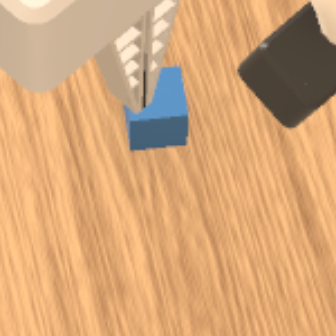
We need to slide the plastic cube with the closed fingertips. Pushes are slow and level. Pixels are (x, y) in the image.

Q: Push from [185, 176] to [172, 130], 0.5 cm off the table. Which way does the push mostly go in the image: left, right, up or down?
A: up

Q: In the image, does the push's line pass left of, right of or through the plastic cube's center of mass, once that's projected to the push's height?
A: Right of it

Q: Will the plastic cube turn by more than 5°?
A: Yes
